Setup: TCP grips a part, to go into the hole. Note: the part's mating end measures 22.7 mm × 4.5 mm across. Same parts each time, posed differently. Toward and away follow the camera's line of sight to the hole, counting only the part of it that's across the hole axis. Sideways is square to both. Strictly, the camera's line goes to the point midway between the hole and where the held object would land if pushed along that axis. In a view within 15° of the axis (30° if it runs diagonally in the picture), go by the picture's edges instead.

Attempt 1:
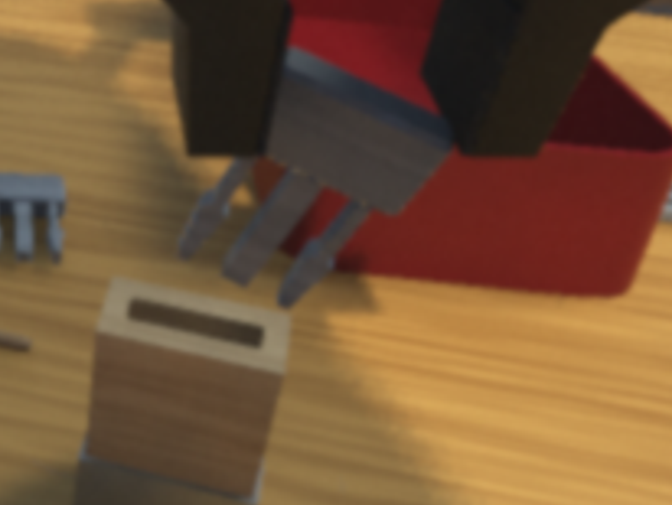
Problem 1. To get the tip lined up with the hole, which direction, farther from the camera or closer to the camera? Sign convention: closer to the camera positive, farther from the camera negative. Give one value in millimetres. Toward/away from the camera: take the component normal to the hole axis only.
-1
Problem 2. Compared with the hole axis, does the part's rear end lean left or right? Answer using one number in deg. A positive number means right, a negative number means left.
18.6
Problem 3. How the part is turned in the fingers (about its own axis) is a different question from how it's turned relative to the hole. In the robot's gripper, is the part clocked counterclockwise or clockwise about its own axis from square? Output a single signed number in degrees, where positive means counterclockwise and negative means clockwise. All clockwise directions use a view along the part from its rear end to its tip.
-18.1

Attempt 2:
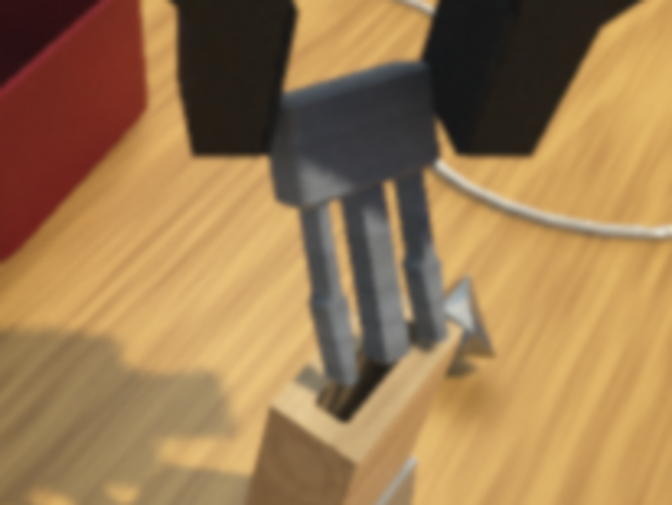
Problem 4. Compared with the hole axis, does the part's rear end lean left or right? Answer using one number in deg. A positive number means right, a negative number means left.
-24.7
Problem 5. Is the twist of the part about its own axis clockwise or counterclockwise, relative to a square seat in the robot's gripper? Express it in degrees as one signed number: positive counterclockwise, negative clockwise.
26.3
